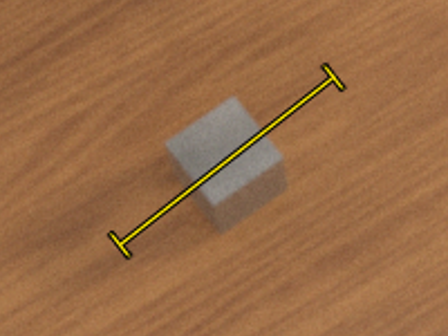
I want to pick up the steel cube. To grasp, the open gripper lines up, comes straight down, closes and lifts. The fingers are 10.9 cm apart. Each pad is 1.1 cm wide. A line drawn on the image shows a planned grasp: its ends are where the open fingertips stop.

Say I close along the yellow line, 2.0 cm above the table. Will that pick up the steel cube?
Yes
